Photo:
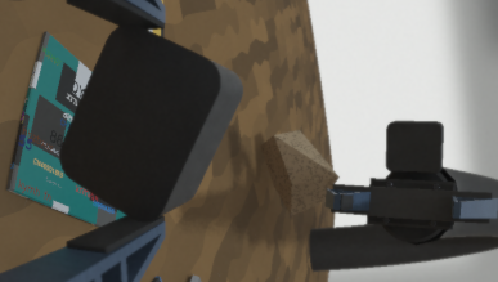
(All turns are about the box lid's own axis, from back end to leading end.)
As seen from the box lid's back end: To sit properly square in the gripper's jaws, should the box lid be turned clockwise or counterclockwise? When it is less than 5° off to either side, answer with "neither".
counterclockwise
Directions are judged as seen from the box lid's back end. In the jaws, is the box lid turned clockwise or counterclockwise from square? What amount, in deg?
26.5° clockwise
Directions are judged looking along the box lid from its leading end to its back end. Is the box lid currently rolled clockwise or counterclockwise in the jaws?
counterclockwise
